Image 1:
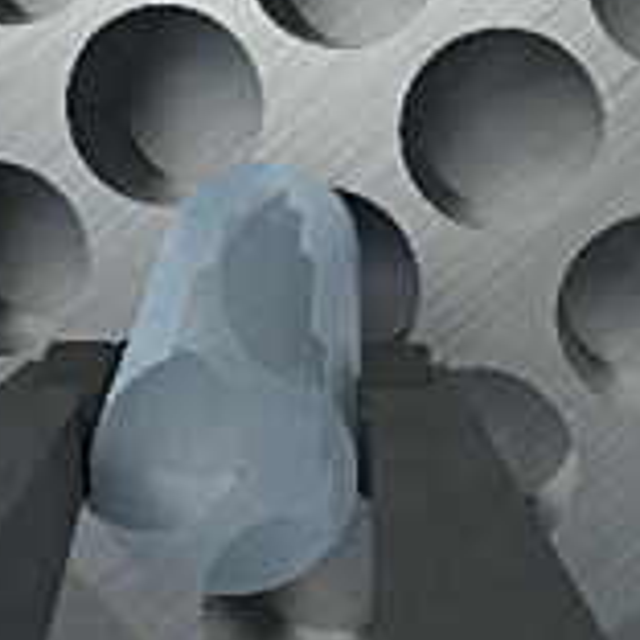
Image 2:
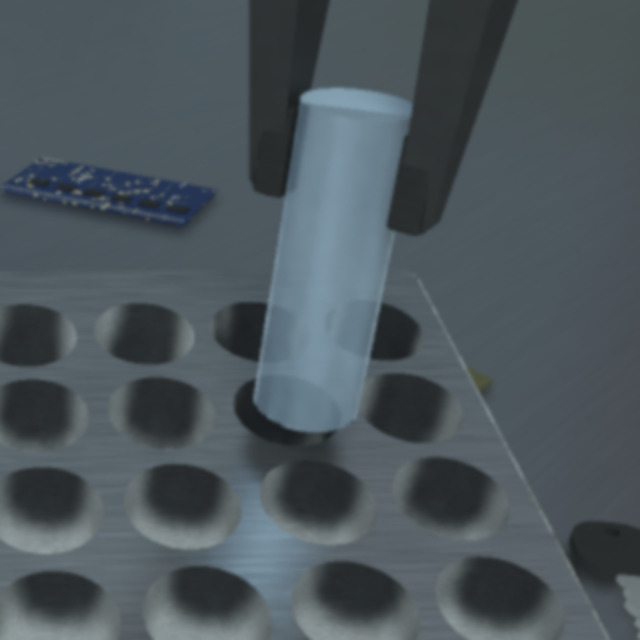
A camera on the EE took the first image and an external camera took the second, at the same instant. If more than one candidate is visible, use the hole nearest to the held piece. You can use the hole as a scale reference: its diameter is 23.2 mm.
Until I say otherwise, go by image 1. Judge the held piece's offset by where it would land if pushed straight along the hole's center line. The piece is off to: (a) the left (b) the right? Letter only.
a
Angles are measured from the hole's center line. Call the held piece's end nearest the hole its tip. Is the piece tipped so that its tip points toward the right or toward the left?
Its tip points toward the left.
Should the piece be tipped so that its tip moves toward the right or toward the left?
Its tip should move toward the right.
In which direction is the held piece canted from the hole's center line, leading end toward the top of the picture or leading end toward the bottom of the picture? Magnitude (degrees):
up, 9.8°
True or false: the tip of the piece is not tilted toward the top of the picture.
False
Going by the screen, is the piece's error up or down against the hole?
The error is up on the screen.
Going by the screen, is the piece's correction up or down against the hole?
The correction is down on the screen.
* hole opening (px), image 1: (320, 286)
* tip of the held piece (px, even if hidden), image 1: (263, 251)
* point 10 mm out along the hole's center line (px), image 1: (307, 298)
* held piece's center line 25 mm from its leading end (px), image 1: (251, 321)
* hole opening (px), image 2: (286, 409)
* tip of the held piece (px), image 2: (304, 408)
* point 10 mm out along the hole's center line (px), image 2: (295, 373)
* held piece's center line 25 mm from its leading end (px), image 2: (324, 298)
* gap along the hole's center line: 6.6 mm
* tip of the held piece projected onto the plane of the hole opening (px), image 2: (298, 431)
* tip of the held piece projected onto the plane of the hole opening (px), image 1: (273, 244)
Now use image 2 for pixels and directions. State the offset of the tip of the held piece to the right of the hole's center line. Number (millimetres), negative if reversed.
+3.6
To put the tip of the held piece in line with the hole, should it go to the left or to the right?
left
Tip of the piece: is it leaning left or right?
Right.
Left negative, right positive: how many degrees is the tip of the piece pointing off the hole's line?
3.0°
